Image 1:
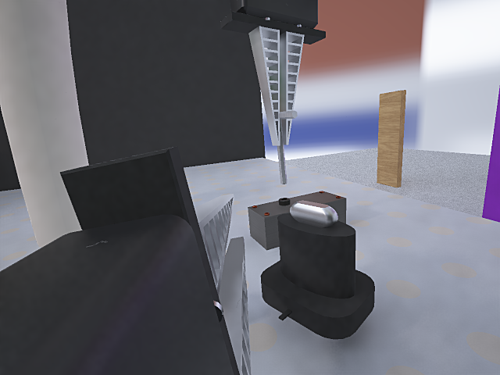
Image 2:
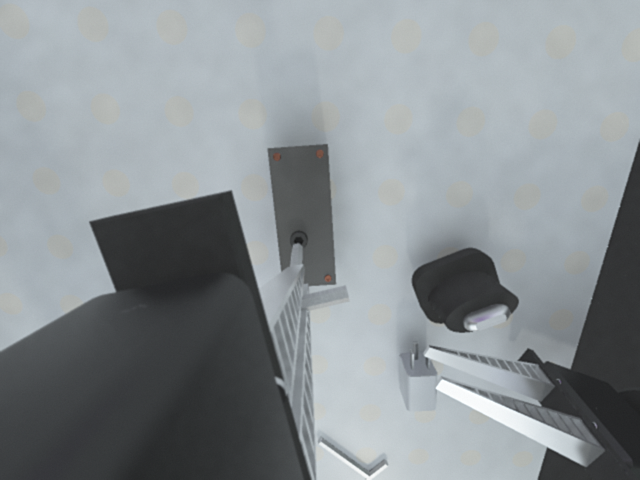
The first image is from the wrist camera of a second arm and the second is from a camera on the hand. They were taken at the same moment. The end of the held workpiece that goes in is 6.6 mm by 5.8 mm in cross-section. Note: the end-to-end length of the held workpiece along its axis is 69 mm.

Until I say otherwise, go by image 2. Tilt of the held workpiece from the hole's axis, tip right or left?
Left
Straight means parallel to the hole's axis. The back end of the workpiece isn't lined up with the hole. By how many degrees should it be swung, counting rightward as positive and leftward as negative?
-3°
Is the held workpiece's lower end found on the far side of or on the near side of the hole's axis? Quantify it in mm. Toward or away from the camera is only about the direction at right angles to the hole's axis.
0.6 mm to the near side
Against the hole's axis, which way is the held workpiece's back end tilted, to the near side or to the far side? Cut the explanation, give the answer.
Far side
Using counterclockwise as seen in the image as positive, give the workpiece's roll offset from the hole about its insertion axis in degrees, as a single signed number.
10
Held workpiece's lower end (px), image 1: (284, 183)
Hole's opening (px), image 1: (284, 199)
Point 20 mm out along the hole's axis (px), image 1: (283, 180)
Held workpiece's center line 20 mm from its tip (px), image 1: (282, 164)
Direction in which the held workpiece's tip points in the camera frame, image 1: [0.13, 0.95, 0.29]
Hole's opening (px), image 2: (298, 241)
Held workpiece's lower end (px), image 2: (297, 248)
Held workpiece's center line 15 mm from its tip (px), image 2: (296, 257)
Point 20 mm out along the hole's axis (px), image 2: (296, 250)
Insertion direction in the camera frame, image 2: [0.00, -0.28, 0.96]
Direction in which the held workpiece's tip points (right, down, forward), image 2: [-0.04, -0.34, 0.94]
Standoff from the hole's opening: 16.4 mm
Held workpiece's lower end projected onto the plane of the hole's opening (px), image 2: (299, 240)
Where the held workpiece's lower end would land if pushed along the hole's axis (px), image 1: (284, 199)
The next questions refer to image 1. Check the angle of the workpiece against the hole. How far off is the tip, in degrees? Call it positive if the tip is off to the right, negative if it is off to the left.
+2°
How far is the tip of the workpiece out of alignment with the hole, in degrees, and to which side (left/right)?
2 degrees, right
